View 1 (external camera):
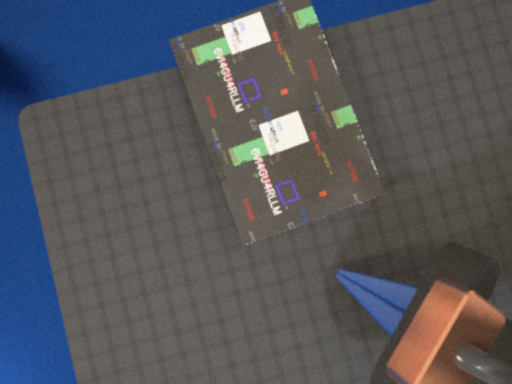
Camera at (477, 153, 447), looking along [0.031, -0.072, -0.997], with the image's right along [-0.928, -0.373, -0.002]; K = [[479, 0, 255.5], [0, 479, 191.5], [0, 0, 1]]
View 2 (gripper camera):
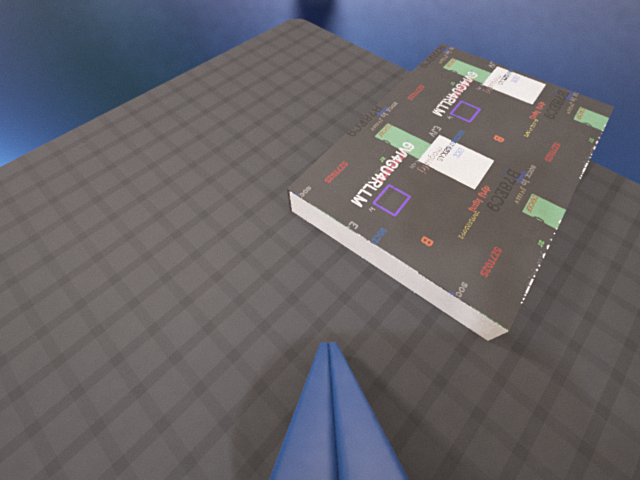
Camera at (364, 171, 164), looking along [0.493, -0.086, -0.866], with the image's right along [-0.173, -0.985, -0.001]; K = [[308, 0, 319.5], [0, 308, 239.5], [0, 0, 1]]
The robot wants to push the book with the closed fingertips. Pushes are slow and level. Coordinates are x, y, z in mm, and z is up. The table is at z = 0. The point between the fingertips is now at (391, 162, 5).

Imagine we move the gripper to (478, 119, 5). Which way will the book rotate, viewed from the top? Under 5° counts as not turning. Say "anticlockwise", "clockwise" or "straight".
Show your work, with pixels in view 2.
The push goes from (328, 350) to (369, 200).
In view 2, it goes mostly up.
The center of mass is at (459, 156). Projected to the push's height, it's at (455, 162).
The push's line passes left of the center of mass.
Pushing up, left of the center of mass, turns it clockwise.
Answer: clockwise
